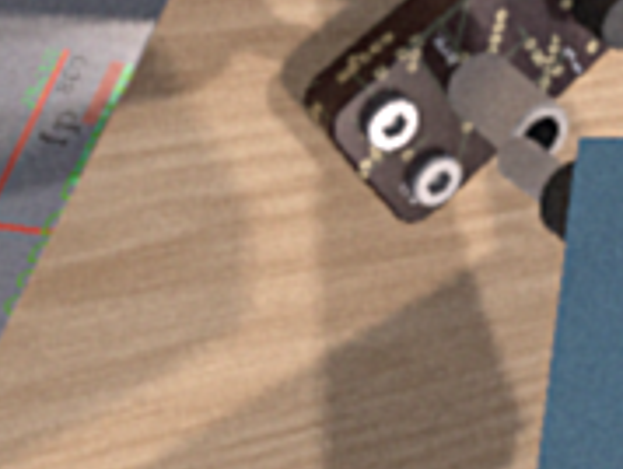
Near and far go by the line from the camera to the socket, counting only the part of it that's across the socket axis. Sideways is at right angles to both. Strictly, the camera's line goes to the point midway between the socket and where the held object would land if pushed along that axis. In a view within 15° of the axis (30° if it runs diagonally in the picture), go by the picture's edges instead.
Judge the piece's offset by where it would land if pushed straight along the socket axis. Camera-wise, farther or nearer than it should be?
Nearer
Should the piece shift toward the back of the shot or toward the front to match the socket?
Toward the back
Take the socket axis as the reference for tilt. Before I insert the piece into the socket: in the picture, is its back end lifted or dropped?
Lifted
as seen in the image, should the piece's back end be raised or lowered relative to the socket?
it should be lowered.
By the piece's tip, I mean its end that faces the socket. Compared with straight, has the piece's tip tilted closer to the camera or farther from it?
Farther from the camera.
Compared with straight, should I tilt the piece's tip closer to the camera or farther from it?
Closer to the camera.
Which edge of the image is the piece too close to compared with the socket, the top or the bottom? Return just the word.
bottom
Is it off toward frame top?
No
